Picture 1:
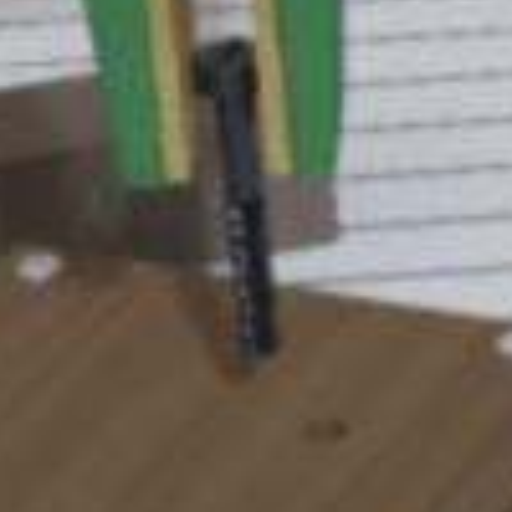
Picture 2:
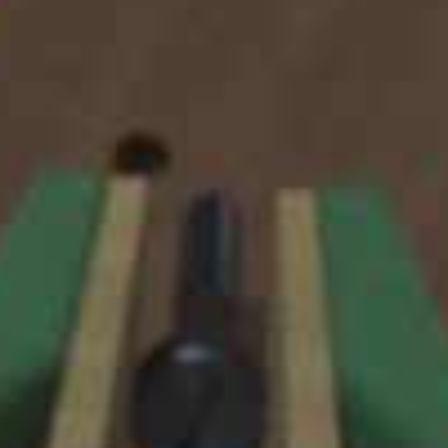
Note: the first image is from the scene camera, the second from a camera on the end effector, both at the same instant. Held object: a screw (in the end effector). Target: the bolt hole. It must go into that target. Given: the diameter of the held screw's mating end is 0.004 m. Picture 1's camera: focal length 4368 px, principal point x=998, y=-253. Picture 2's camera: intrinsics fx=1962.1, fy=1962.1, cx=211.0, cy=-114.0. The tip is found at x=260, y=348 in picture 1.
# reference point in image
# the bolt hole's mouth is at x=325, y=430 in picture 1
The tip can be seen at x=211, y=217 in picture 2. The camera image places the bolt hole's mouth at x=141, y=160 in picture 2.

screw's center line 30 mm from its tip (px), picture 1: x=230, y=70
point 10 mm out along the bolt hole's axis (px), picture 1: x=316, y=341
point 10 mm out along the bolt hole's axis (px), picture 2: x=132, y=205
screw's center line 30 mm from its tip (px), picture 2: x=199, y=404
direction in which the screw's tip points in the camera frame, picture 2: [0.02, -0.17, 0.99]
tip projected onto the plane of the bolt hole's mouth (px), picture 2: x=214, y=176
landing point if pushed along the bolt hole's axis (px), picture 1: x=269, y=430
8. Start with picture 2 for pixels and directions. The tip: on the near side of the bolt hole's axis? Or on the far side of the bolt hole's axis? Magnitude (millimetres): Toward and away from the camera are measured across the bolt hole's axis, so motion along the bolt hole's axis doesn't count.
far side, 0.5 mm
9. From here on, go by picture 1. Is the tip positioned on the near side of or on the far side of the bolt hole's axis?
far side
